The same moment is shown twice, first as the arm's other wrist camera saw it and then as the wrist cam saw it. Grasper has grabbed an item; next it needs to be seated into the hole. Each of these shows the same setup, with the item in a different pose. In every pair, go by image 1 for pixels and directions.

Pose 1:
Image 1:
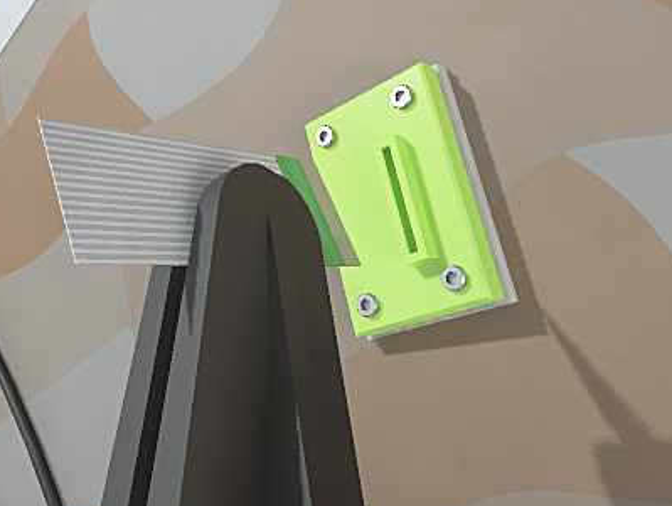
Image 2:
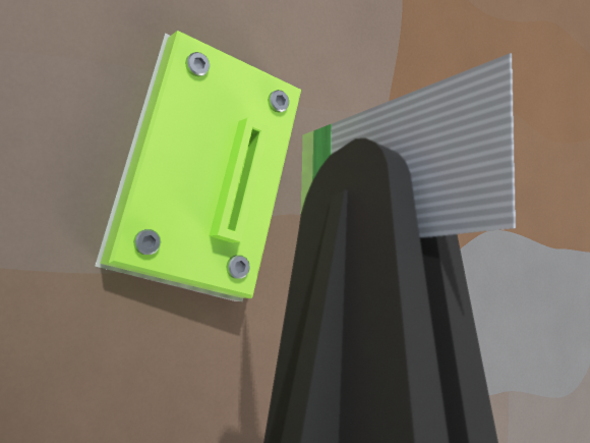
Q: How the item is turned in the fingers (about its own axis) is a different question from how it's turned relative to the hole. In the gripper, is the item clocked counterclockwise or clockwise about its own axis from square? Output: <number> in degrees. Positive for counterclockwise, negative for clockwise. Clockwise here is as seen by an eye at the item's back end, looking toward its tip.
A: 12.2

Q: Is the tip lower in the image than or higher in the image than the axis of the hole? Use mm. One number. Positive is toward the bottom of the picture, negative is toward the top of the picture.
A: 4.1

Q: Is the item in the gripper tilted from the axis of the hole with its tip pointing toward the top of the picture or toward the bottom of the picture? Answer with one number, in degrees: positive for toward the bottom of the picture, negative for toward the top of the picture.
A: -1.9
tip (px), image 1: (336, 212)
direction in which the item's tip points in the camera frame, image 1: [0.72, 0.05, 0.69]

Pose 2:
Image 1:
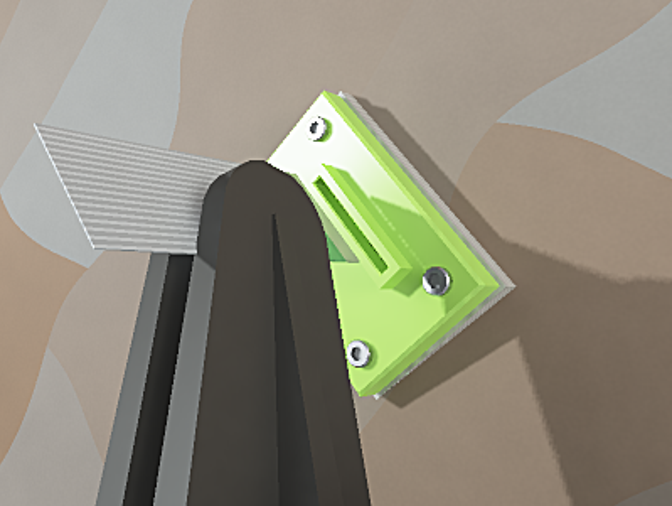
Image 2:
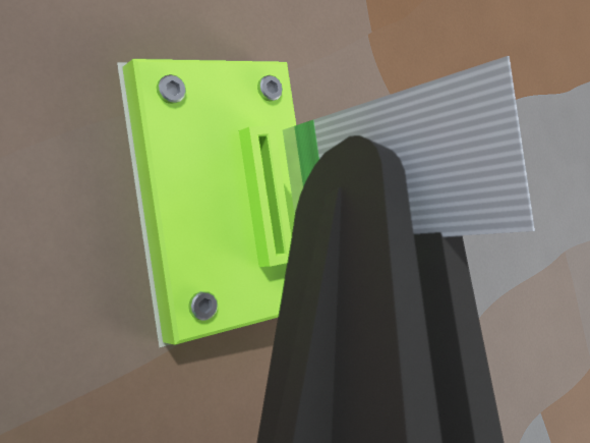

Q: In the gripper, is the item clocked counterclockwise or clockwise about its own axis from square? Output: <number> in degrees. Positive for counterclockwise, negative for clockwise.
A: 24.2

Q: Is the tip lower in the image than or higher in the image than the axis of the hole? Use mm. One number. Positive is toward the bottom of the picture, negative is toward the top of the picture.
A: -0.6

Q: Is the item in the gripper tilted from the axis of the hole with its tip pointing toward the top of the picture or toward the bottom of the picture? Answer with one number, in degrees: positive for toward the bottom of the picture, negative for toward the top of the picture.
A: -0.5
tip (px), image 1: (326, 216)
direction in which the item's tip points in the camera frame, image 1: [0.67, 0.07, 0.74]

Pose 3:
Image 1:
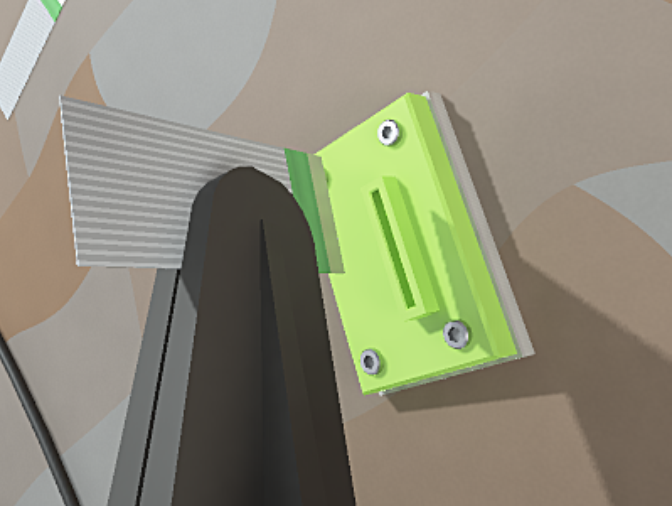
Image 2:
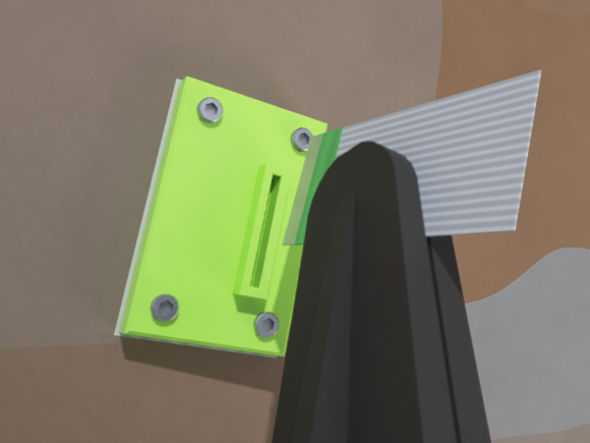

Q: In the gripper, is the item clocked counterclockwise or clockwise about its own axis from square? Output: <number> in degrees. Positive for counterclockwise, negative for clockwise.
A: -2.5

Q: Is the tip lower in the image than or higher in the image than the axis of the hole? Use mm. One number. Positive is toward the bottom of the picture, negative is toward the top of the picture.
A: -5.8

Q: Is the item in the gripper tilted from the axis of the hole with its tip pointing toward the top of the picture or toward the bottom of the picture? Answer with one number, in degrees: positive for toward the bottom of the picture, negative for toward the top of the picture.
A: 3.6
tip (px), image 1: (332, 213)
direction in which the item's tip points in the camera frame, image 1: [0.67, 0.07, 0.74]

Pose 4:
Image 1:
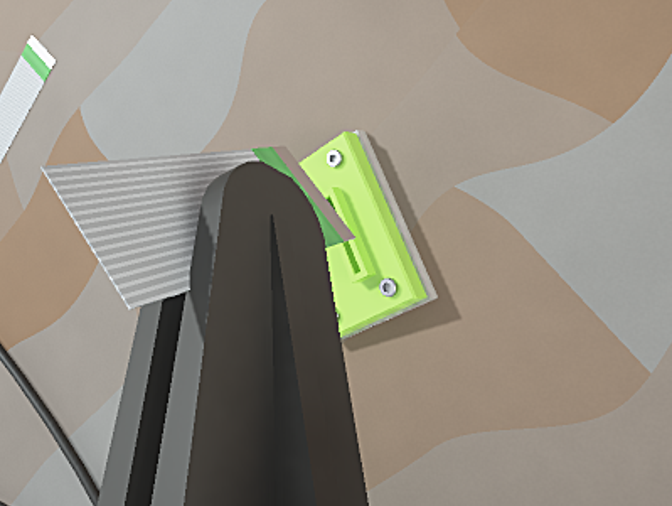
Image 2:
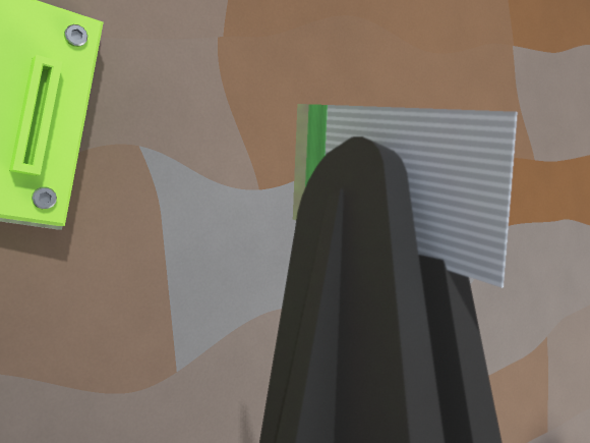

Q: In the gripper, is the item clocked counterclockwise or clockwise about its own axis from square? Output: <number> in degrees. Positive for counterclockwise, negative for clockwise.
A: 19.0

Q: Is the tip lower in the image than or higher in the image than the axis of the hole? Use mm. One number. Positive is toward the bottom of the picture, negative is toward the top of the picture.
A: -8.8

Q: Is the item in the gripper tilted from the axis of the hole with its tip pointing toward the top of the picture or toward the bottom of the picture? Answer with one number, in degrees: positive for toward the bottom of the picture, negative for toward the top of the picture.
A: -8.3
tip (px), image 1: (318, 191)
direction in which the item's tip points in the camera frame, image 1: [0.60, -0.13, 0.79]

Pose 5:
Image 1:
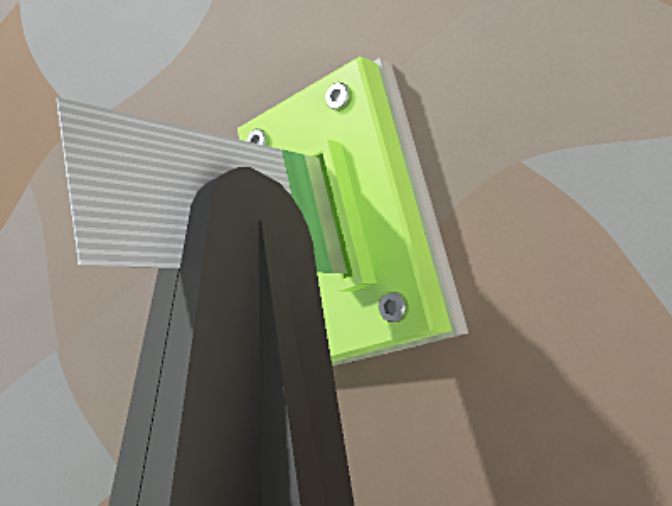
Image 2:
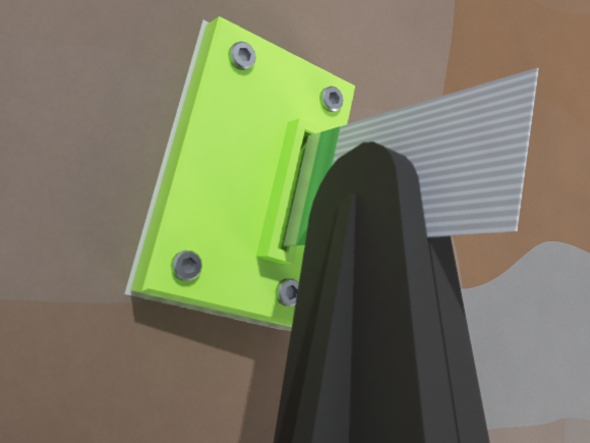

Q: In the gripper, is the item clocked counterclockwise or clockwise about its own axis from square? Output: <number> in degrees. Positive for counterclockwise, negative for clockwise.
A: 0.0

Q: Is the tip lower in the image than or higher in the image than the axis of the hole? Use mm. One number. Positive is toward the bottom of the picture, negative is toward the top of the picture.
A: 0.0

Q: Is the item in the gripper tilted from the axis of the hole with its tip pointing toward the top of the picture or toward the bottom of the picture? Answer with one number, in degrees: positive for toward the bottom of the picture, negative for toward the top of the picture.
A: 0.0
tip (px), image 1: (331, 214)
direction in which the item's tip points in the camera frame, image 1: [0.67, 0.07, 0.74]
